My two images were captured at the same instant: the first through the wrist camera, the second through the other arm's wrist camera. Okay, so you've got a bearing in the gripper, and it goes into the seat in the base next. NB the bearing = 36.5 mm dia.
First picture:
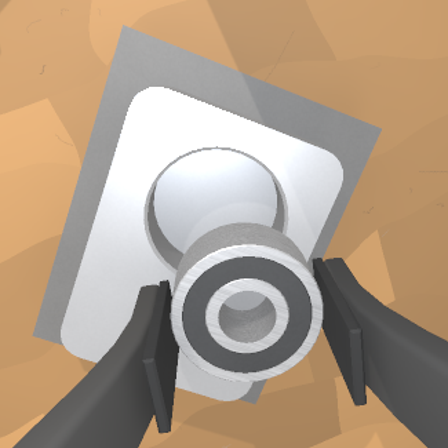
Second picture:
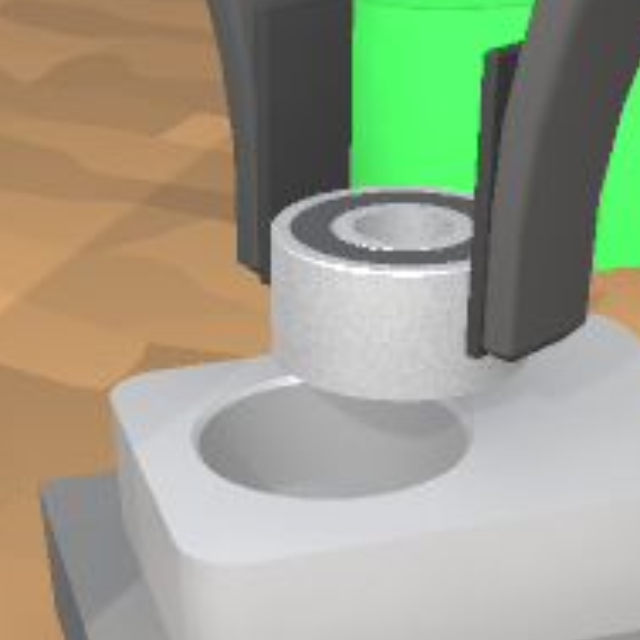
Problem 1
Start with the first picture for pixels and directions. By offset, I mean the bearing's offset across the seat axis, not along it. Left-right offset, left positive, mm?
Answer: -5.0 mm
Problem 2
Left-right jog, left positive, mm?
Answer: 5.0 mm
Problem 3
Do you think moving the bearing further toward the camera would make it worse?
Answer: No
